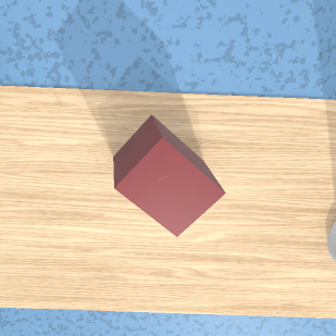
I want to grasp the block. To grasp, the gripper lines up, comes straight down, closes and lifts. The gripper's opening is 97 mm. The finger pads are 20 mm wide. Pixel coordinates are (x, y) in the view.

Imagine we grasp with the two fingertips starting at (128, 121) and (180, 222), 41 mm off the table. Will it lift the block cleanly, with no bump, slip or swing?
Yes.
